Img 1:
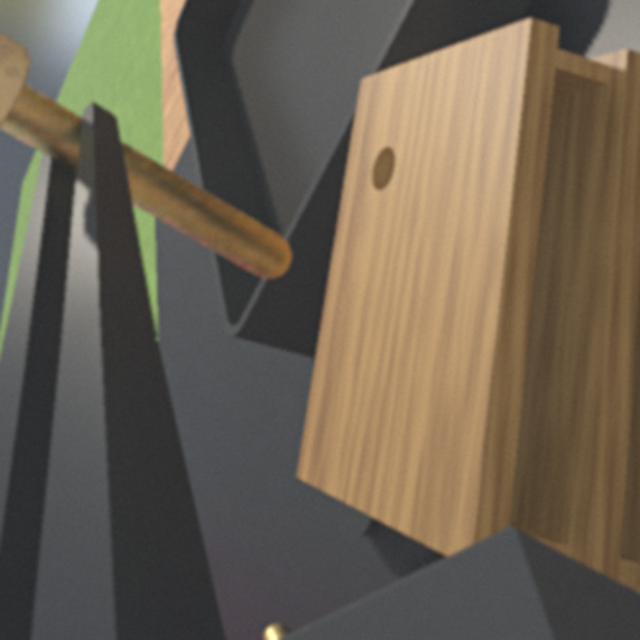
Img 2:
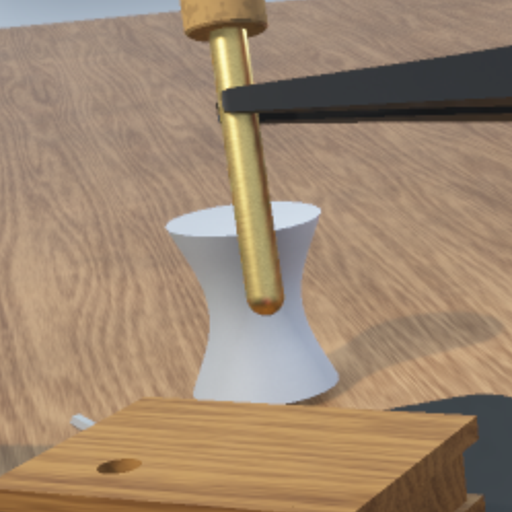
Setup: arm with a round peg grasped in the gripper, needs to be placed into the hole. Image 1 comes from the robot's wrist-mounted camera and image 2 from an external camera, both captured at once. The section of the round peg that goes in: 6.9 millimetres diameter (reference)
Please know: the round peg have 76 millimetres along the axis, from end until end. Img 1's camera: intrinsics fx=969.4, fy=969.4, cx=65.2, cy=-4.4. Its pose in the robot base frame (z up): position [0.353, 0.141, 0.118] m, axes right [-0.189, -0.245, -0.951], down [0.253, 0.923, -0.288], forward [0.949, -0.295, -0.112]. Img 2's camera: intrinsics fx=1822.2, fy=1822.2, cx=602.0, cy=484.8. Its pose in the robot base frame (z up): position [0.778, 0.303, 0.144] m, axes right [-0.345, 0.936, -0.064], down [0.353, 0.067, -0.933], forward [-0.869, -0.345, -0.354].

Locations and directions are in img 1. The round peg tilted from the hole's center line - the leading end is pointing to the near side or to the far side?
Far side

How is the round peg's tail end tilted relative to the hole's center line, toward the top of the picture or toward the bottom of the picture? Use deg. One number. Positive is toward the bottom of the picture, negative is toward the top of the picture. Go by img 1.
-13

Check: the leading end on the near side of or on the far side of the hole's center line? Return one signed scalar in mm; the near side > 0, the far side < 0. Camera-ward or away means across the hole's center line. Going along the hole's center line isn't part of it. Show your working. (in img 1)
Img 1: leading end at [283, 264], hole at [383, 168]
Img 2: leading end at [268, 315], hole at [119, 466]
Let g be the gap along the axis, d the offset away from img 1's camera, and s the offset downward in img 1
s ≈ 19.5 mm
In img 1 it looks 10.2 mm out along the axis: 0.9 g + 0.44 d - 0.03 s = 10.2
In img 2 it looks 30.7 mm across the axis (right is positive): -0.73 d + 0.69 s = 30.7
Solving: g = 23.5 mm, d = -23.6 mm
Answer: 23.6
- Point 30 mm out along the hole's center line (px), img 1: [228, 123]
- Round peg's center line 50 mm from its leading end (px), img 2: [228, 45]
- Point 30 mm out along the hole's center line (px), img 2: [92, 308]
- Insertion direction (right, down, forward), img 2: [0.06, 0.93, 0.35]
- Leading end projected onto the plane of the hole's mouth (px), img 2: [284, 436]
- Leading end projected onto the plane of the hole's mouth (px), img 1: [427, 304]
